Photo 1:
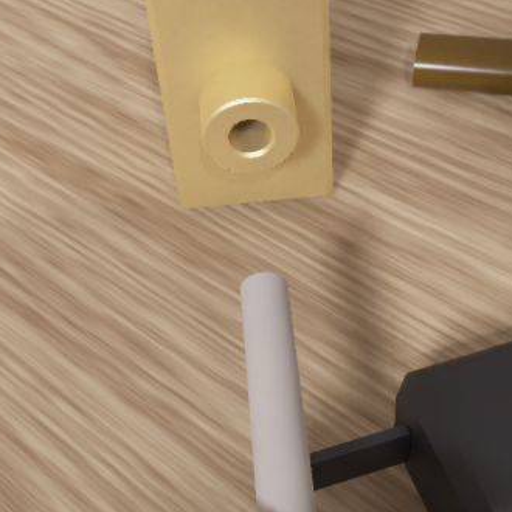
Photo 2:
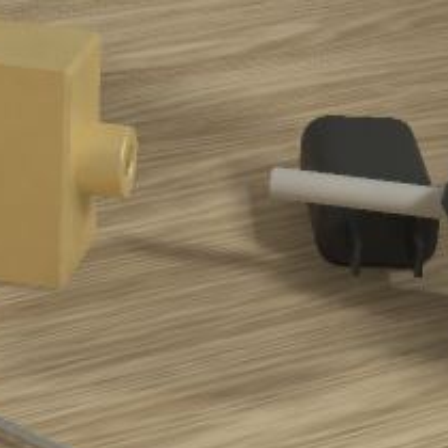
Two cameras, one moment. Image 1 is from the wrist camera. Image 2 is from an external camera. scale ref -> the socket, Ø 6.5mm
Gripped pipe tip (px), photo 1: [264, 288]
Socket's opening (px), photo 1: [250, 138]
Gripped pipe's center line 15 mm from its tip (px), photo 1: [274, 387]
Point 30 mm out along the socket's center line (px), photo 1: [265, 294]
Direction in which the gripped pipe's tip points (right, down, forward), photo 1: [-0.01, -0.69, 0.73]
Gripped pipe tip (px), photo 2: [272, 181]
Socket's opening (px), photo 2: [129, 163]
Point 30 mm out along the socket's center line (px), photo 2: [277, 182]
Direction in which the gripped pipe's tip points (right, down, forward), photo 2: [-0.99, -0.14, 0.09]
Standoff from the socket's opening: 0.0291 m
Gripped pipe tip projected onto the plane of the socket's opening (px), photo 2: [129, 163]
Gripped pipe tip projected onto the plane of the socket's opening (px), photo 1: [249, 138]

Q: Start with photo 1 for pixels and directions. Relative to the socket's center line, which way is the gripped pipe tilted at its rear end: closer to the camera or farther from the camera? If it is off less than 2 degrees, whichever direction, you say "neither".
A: neither

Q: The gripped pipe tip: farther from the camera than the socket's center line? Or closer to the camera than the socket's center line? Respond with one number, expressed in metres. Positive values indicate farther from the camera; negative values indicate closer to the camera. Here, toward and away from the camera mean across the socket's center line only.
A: 0.0000
